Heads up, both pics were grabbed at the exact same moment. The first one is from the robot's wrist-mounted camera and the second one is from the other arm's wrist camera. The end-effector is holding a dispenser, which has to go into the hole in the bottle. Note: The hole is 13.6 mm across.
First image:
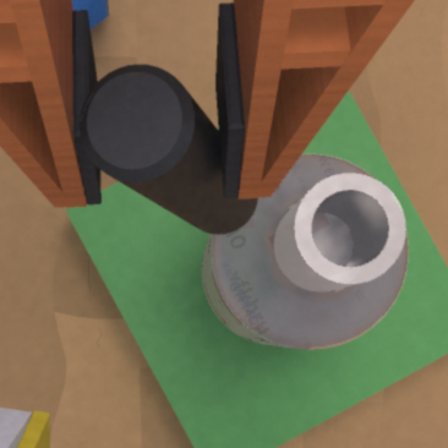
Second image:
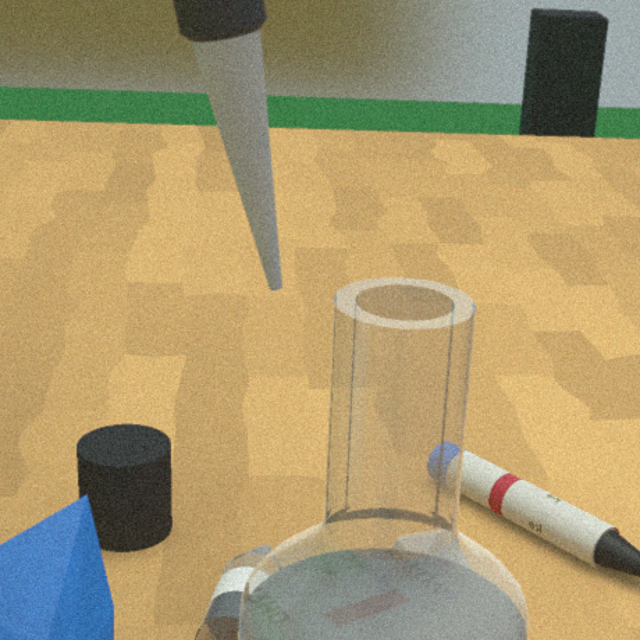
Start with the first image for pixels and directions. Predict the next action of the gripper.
Swing the dispenser's rear end 12° right, pivoting on its tip. Move the dispenser 17.6 mm right. Then guide it straight in.
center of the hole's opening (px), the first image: (350, 228)
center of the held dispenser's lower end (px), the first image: (250, 223)
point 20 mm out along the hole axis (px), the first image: (373, 215)
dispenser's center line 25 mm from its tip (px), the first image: (229, 204)
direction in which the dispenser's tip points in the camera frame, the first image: [0.21, 0.05, 0.98]
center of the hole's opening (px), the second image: (405, 302)
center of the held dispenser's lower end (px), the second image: (276, 288)
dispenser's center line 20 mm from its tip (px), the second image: (247, 144)
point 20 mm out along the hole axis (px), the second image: (414, 158)
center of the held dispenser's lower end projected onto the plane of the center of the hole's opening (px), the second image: (275, 297)
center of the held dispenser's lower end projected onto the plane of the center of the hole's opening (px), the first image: (250, 224)
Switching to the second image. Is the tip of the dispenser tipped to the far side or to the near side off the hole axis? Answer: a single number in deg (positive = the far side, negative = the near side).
1
